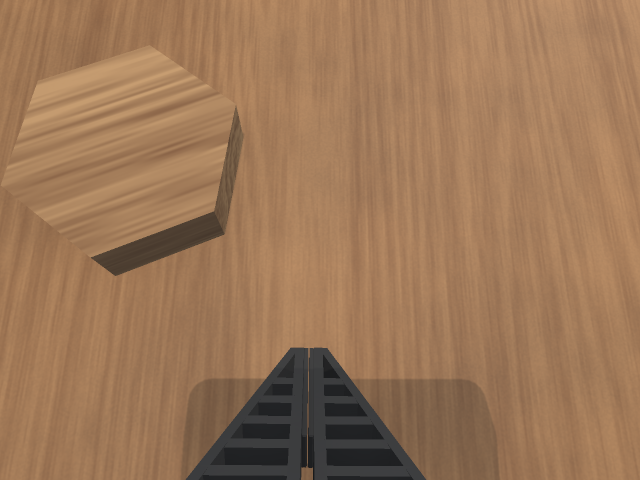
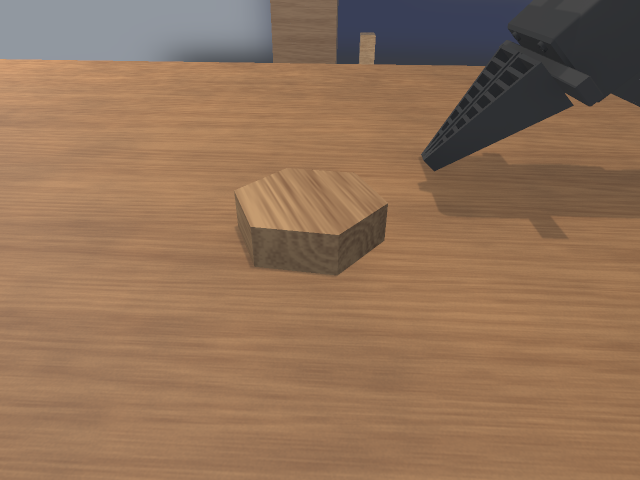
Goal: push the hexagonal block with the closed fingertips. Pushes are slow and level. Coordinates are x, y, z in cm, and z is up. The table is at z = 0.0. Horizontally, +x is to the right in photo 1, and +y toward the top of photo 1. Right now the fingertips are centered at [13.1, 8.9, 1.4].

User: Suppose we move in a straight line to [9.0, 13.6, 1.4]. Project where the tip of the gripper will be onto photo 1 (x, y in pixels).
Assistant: [163, 191]

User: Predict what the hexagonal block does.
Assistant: It slides along with almost no turn.

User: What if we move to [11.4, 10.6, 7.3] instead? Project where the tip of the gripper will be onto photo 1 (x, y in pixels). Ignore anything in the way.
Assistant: [198, 217]
